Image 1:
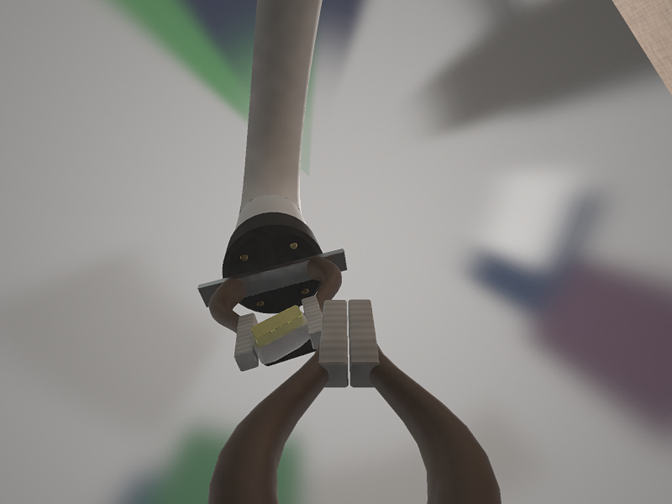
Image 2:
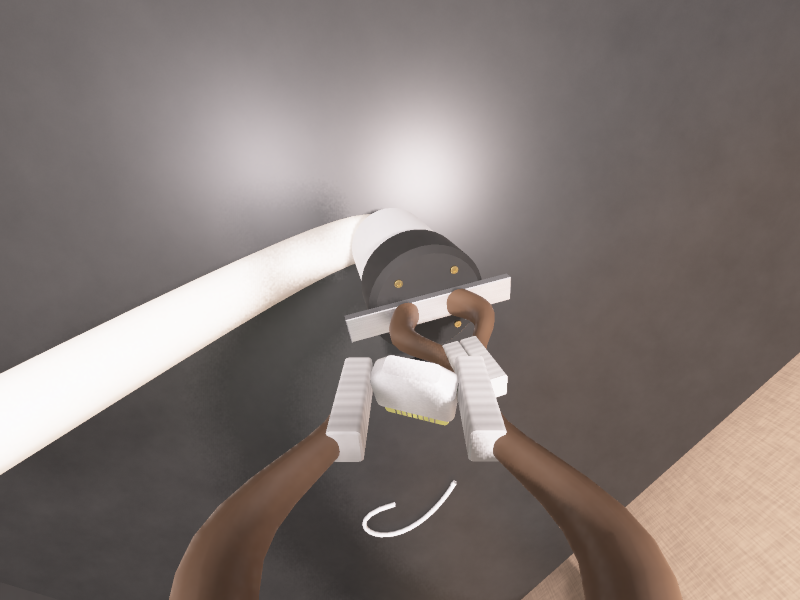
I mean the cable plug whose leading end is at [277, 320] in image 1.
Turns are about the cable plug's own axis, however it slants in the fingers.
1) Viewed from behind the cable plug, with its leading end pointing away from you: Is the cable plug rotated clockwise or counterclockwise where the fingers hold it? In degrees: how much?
Clockwise, 16°

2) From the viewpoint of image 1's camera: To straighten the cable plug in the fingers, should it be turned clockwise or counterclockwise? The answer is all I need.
Clockwise

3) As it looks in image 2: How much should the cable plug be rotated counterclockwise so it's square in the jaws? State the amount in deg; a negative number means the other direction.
16

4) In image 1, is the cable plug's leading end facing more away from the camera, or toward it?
Toward

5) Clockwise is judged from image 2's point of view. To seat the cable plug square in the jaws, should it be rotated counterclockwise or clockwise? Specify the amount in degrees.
Counterclockwise, 16°

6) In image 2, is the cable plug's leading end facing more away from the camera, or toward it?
Away
